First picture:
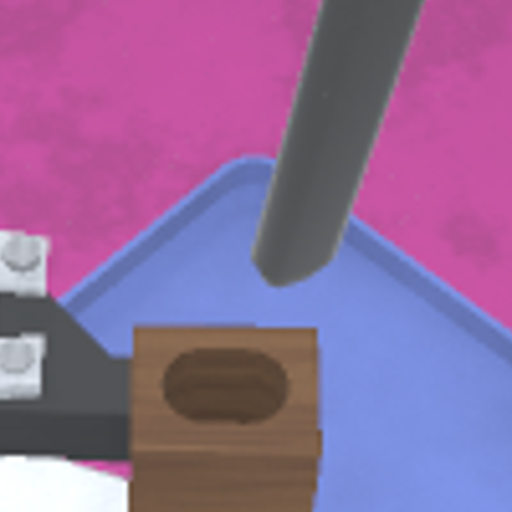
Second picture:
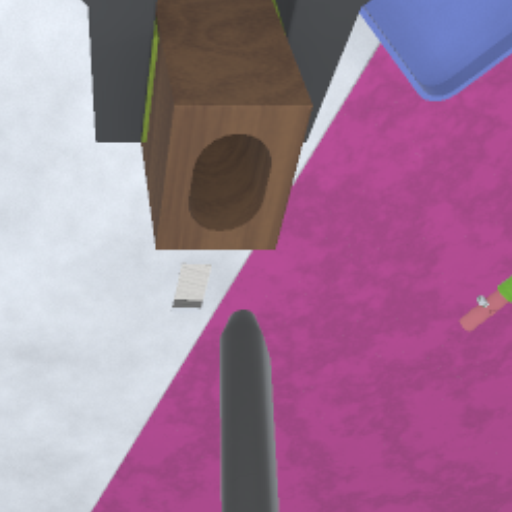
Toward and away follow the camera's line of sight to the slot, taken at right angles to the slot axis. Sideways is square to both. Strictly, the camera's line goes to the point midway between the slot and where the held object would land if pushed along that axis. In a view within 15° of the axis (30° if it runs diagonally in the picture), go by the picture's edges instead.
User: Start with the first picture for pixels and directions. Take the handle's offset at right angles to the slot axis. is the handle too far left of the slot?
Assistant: no
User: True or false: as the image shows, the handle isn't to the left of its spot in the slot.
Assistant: True
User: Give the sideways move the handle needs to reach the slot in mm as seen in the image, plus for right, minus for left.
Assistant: -5.2 mm
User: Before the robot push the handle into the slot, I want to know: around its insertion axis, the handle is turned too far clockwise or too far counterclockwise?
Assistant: Too far counterclockwise
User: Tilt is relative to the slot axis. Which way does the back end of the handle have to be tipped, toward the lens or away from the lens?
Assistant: Away from the lens
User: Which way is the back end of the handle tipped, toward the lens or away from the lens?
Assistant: Toward the lens
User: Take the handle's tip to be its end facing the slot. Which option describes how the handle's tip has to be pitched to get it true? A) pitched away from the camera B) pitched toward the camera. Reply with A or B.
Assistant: B
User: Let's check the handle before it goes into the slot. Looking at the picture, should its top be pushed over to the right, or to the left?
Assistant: Left
